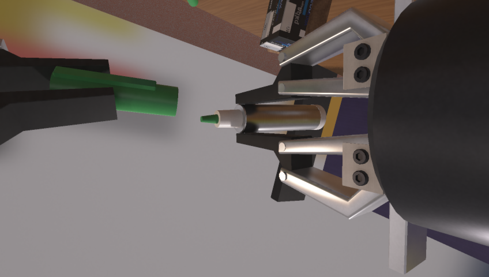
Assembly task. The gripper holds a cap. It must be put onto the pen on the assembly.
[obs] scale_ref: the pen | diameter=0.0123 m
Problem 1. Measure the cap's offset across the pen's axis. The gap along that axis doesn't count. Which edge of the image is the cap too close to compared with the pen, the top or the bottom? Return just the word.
top

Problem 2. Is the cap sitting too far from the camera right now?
No

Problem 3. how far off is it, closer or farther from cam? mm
closer, 8.6 mm

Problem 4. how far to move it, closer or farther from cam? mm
farther, 8.6 mm

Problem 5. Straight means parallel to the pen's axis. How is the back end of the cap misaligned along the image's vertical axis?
Tilted up

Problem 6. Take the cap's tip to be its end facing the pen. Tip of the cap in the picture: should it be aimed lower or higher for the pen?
higher

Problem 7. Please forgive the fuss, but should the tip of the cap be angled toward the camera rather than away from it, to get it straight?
No
